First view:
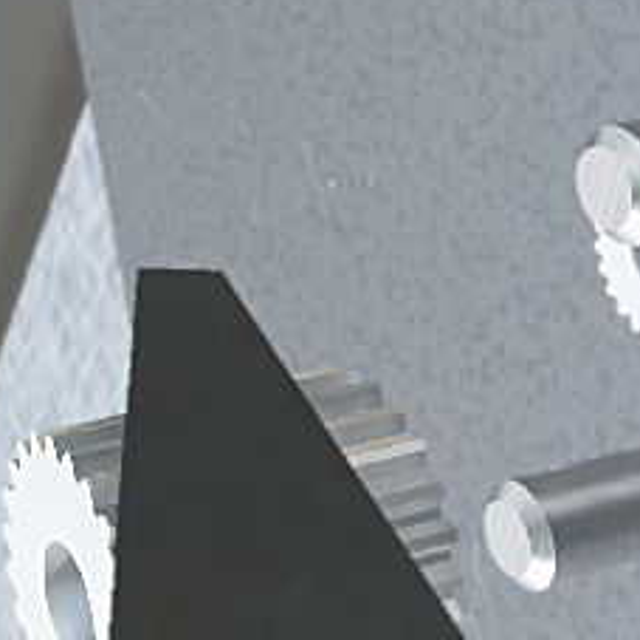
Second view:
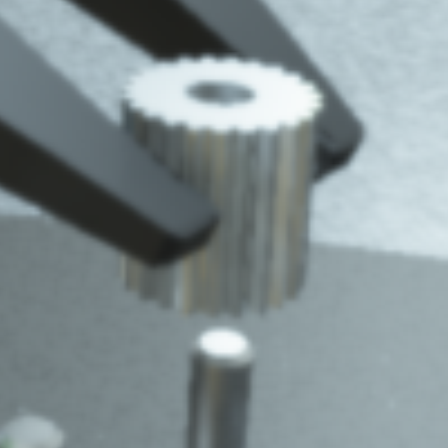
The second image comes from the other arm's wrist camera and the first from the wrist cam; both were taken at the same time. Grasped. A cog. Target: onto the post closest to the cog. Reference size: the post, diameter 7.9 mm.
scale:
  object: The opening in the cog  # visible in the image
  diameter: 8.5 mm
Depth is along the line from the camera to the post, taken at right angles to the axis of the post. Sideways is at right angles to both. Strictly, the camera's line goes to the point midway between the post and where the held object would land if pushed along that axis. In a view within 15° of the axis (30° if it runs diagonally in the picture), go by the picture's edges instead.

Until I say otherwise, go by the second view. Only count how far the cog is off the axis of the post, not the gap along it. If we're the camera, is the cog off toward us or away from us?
toward us
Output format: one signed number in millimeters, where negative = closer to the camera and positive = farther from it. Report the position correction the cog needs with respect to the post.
4
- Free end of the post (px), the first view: [507, 538]
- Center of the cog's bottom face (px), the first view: [371, 525]
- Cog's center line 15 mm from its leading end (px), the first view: [182, 575]
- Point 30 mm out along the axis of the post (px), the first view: [139, 639]
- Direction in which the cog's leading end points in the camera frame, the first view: [0.92, -0.12, 0.36]
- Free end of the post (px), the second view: [222, 342]
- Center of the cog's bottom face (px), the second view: [212, 273]
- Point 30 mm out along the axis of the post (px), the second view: [234, 123]
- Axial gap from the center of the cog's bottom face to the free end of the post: 12 mm
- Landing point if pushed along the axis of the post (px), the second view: [207, 355]
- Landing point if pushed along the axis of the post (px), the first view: [508, 489]
